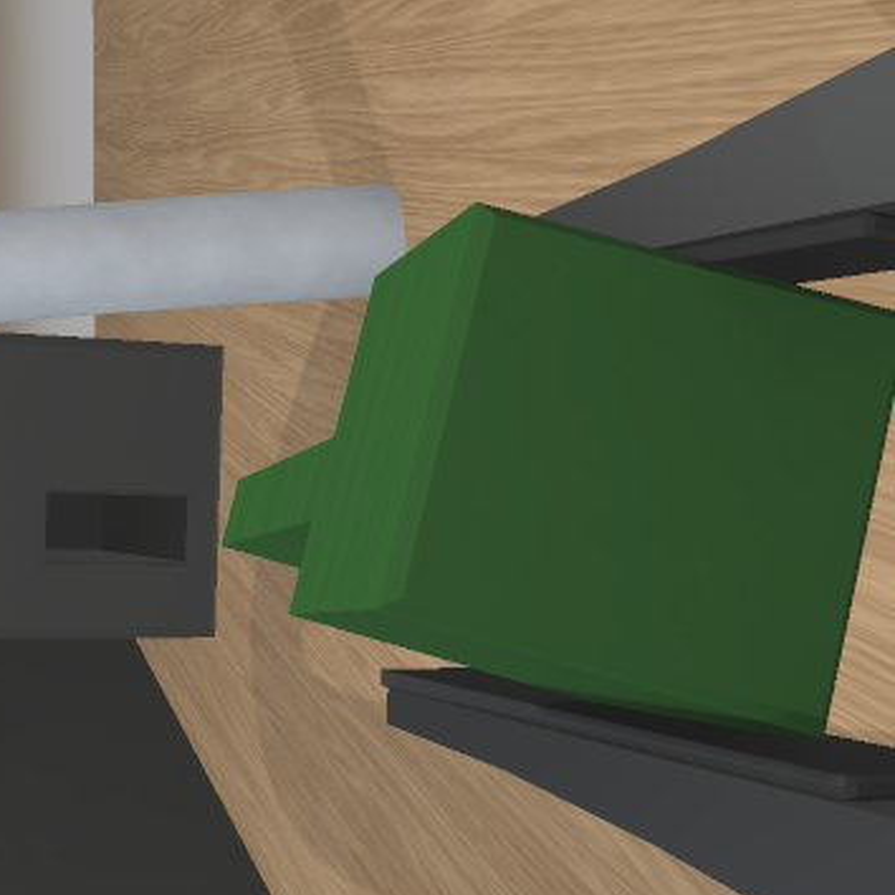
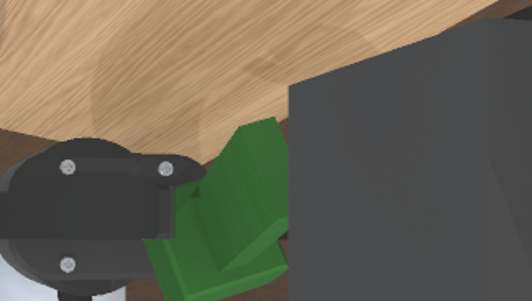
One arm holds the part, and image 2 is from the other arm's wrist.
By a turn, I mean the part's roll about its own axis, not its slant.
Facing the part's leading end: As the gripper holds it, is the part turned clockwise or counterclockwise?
Counterclockwise

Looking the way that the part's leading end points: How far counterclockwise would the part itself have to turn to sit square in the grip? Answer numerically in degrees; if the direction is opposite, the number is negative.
15
